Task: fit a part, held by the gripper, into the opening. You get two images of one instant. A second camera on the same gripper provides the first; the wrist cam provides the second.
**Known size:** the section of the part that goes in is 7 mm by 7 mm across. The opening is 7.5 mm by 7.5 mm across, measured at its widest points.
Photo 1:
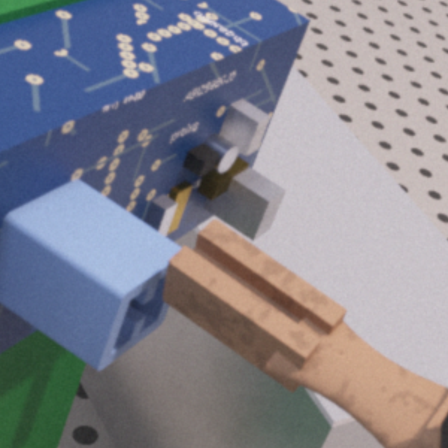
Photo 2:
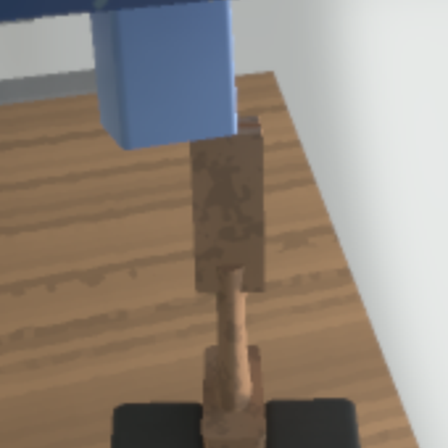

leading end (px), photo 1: (187, 258)
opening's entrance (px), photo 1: (144, 310)
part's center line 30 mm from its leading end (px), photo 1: (433, 431)
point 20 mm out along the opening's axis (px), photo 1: (306, 420)
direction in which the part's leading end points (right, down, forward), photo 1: [-0.83, -0.54, 0.13]
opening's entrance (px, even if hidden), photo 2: (166, 127)
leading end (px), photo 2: (226, 125)
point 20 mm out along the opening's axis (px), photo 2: (181, 319)
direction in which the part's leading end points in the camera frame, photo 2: [-0.03, -0.95, -0.32]
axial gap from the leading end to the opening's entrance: 1.3 mm
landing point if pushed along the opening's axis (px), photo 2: (225, 112)
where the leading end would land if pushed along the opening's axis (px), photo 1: (177, 251)
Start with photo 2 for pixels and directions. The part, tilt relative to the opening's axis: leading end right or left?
right
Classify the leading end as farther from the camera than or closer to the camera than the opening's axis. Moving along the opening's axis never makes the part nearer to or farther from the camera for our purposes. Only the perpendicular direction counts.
farther
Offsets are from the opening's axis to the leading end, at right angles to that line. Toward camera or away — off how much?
4.2 mm away from the camera.
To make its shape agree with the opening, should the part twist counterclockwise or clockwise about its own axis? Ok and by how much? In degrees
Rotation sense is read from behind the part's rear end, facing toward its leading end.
clockwise, 18 degrees
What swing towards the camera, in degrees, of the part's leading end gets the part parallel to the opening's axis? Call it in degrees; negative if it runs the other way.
1
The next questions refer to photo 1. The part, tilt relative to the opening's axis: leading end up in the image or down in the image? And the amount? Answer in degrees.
up, 1 degree
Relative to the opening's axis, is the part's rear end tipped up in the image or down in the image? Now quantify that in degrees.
down, 1 degree
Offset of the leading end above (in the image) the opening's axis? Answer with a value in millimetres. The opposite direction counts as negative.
6.5
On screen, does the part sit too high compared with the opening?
Yes
